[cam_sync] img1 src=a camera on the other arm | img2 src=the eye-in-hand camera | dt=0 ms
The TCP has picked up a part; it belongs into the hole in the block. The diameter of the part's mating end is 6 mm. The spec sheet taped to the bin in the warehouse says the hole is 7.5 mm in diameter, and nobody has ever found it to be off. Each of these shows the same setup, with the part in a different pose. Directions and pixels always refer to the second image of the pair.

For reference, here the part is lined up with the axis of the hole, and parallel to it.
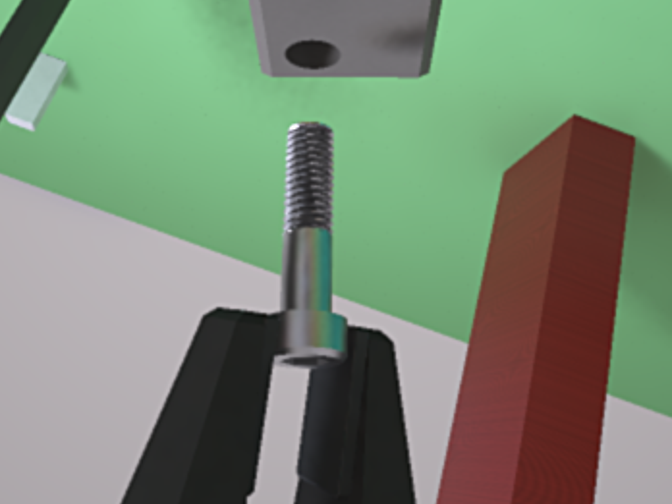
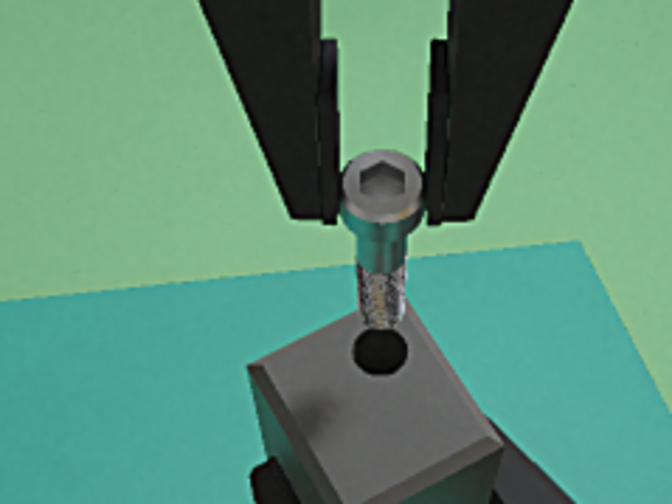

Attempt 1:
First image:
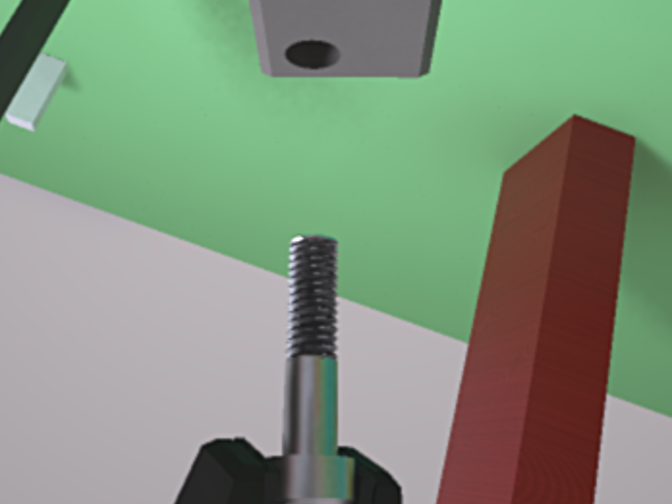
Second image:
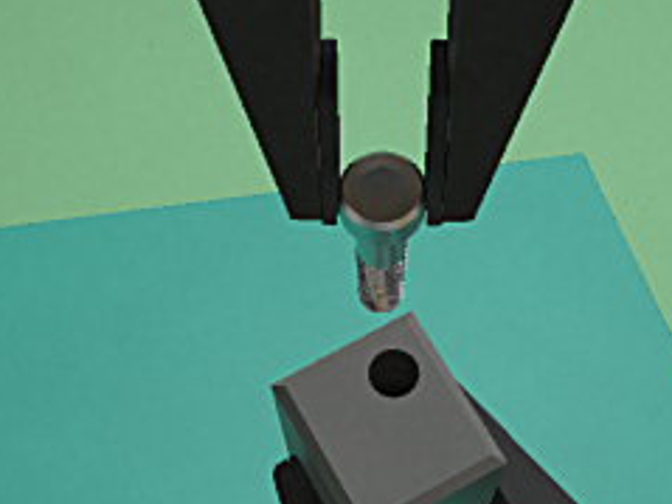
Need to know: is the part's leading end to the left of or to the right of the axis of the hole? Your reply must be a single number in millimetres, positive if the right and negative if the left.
-2.1

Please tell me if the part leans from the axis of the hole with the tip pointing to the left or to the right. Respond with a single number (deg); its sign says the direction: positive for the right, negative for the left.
0

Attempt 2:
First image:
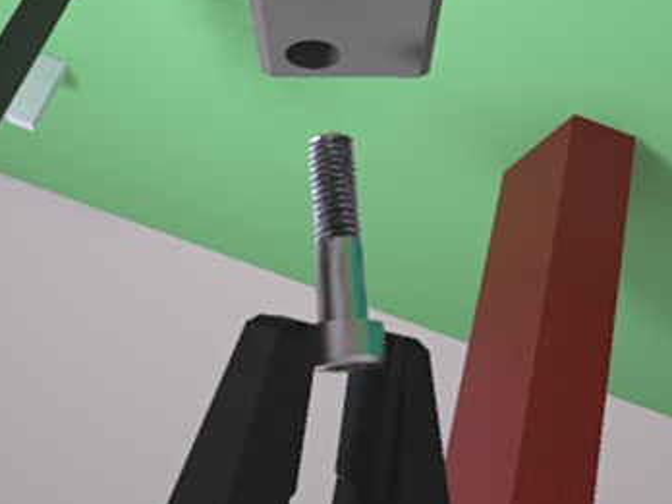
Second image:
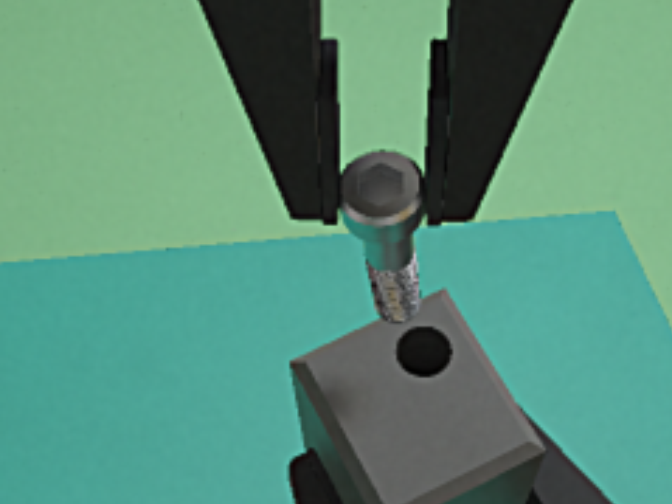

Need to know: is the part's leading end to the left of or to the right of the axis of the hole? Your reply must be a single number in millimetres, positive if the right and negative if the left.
-3.7

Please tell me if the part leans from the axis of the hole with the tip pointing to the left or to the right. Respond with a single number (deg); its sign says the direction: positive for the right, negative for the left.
+5
